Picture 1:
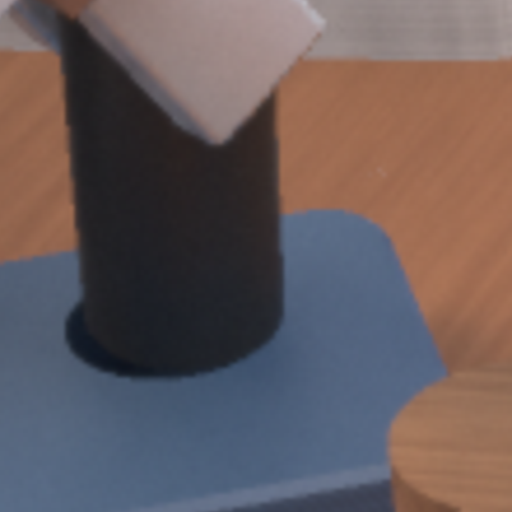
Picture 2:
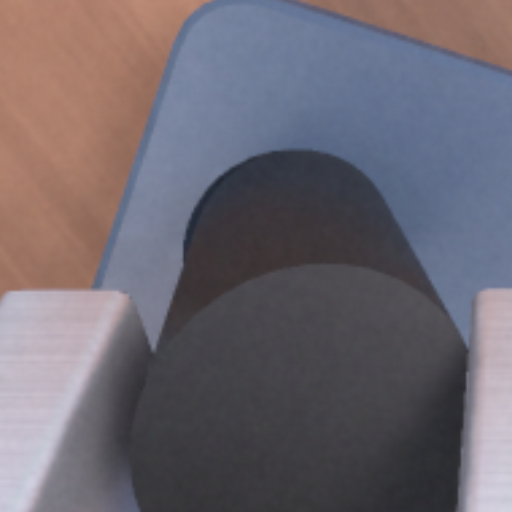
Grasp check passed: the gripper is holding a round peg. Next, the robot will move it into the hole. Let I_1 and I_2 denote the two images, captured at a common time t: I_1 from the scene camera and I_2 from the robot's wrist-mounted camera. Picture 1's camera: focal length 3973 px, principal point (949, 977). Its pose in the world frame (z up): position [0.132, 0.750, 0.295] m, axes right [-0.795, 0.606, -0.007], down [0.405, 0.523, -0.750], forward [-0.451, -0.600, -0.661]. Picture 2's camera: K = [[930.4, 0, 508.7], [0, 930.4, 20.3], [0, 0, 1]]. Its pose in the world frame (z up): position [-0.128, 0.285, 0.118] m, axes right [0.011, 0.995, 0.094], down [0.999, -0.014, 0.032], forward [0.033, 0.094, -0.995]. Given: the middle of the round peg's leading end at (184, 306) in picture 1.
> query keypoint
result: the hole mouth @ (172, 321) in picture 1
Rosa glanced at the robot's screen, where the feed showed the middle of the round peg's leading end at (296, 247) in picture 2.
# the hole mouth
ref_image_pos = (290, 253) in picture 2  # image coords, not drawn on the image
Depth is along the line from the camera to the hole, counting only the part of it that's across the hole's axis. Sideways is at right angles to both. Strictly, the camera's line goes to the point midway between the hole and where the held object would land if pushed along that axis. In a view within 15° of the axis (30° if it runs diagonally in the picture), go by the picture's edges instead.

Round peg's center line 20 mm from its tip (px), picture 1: (177, 200)
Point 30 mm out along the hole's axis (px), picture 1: (144, 146)
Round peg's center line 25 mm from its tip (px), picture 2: (301, 298)
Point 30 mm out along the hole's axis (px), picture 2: (256, 322)
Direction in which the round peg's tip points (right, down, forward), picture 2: [-0.25, -0.02, 0.97]
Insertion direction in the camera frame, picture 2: [-0.09, -0.03, 1.00]
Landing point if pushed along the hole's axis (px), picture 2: (298, 243)
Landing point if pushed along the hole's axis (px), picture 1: (186, 321)
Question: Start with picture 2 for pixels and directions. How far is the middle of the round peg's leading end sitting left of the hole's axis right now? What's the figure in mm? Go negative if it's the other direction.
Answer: -0.3
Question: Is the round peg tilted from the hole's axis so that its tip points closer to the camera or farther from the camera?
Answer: Farther
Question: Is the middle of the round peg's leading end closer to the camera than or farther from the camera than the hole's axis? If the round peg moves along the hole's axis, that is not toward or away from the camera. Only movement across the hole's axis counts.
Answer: Closer
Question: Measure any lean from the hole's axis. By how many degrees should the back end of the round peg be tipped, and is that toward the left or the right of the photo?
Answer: 7.8°, toward the left.
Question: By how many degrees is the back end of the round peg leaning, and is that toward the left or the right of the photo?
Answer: 7.8°, toward the right.
